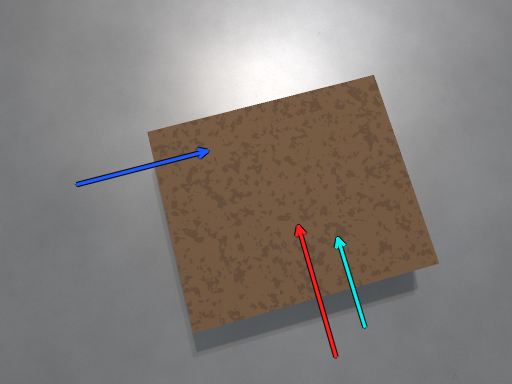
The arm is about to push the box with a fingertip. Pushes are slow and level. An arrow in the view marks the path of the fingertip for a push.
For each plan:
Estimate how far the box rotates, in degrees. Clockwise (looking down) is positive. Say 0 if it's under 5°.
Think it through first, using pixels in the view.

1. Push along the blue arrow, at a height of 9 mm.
Center of mass: (286, 199)
Path: (77, 184) to (206, 151)
Looking along the push, its line passes 37 mm left of the center of mass.
Pushing on the left turns it clockwise.
Answer: 10
